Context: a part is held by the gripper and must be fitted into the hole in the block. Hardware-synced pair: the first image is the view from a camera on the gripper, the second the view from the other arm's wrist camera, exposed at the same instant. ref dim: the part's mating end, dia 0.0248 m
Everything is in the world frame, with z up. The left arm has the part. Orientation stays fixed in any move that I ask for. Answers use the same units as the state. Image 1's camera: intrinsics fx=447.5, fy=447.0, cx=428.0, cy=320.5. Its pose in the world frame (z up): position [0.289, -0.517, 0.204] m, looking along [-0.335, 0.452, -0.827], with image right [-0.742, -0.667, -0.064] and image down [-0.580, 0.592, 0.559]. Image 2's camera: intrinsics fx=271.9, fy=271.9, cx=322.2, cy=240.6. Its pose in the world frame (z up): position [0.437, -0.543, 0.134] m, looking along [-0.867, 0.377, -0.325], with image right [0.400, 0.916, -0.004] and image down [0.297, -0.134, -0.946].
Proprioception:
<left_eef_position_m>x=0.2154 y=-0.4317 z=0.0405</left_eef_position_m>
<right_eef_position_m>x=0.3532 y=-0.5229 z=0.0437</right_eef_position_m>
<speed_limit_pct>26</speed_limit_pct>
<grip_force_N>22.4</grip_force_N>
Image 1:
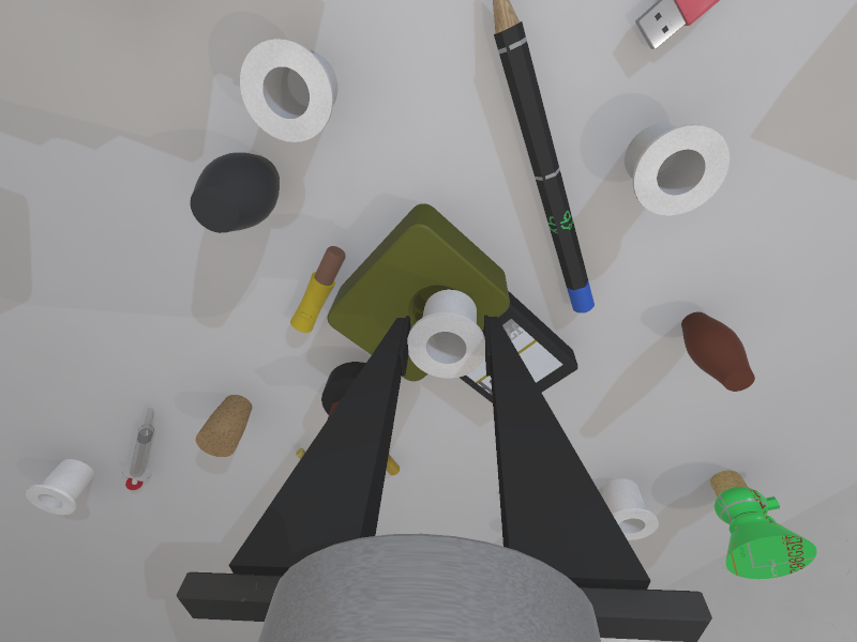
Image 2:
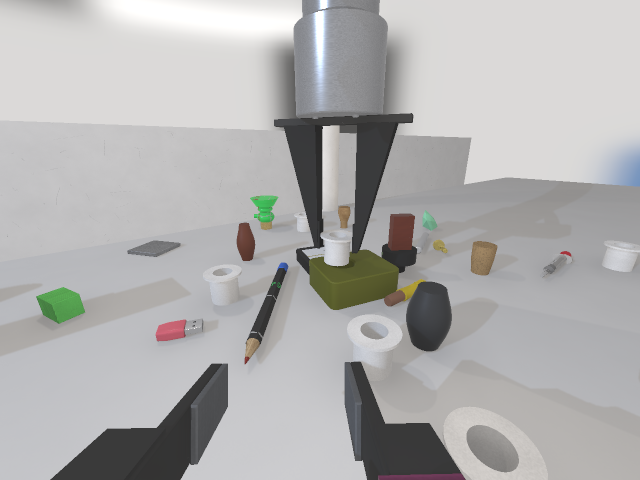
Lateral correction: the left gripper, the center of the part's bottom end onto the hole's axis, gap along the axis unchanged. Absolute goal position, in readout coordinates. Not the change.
x=0.2197 y=-0.4278 z=0.0405
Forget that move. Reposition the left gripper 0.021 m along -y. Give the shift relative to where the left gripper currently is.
x=0.0000 y=-0.0210 z=0.0000
